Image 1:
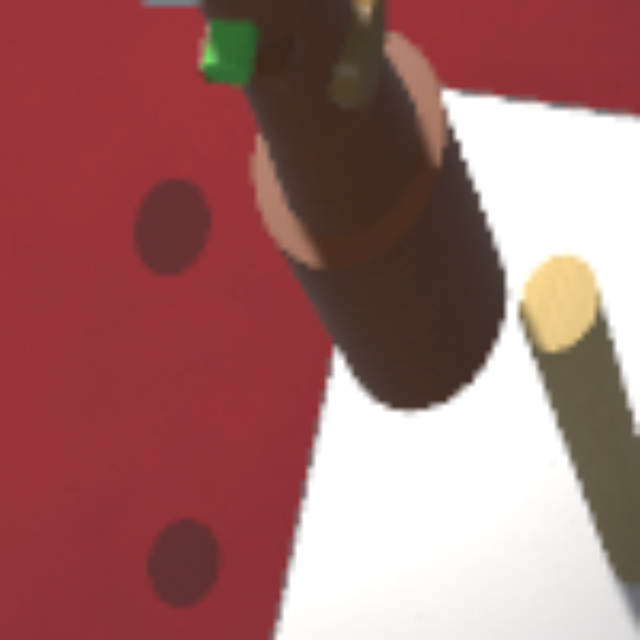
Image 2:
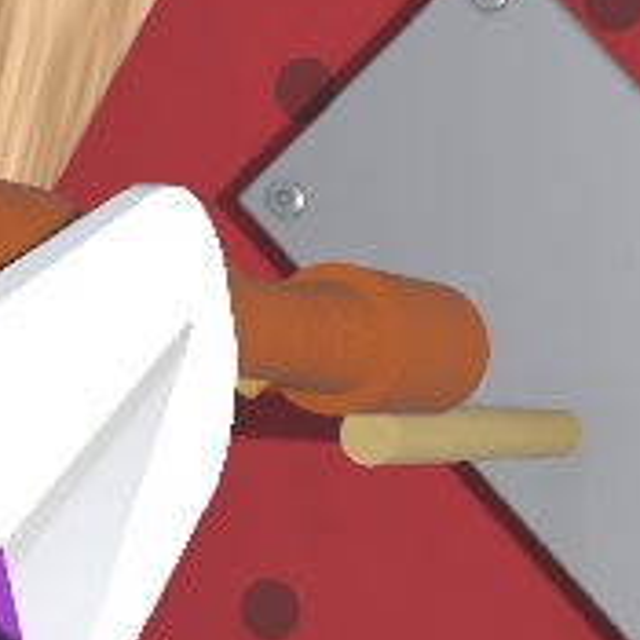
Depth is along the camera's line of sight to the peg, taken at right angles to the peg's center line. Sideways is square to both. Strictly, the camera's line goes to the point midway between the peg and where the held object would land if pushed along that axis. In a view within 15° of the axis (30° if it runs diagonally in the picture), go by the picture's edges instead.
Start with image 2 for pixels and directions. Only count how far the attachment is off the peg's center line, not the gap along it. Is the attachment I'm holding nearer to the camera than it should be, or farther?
It's nearer than it should be.
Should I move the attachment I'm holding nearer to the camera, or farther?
I should move it farther.
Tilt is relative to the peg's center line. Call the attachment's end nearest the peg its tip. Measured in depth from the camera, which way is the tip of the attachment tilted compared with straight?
Away from the camera
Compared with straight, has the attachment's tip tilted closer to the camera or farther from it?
Farther from the camera.
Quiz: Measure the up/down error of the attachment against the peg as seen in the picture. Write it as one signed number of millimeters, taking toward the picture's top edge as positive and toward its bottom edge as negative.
+9 mm
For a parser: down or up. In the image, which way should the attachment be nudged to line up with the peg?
down
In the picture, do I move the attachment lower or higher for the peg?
Move it lower in the picture.
